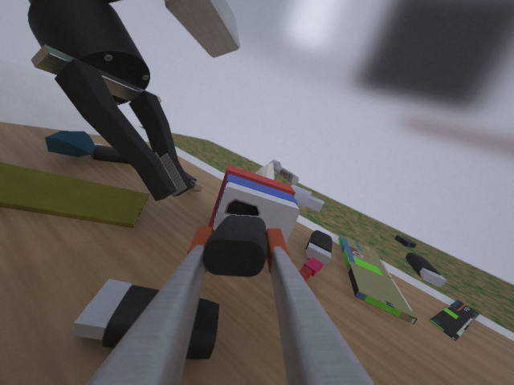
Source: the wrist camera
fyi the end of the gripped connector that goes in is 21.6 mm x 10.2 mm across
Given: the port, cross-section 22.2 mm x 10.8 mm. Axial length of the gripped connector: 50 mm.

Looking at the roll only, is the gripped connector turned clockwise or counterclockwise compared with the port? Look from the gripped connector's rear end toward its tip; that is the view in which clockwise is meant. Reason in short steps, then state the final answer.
Across its tip, its midline runs from (226, 222) to (263, 224)
Matched to the port, that would run from (227, 217) to (262, 230)
So it's rolled about 17° counterclockwise
Final answer: counterclockwise

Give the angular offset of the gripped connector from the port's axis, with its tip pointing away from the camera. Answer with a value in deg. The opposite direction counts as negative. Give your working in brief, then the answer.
If it were straight, the gripped connector would be seen about 27° from end-on
It's seen about 15° from end-on
Its rear end leans 27 - 15 = 12° closer to the camera, so its tip points farther from the camera
Final answer: 12
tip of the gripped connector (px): (245, 223)
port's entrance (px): (243, 210)
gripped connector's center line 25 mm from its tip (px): (240, 236)
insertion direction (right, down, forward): [-0.07, -0.31, 0.95]
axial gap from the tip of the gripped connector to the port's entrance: 25.9 mm
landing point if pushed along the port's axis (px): (244, 207)
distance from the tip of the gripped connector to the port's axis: 2.6 mm
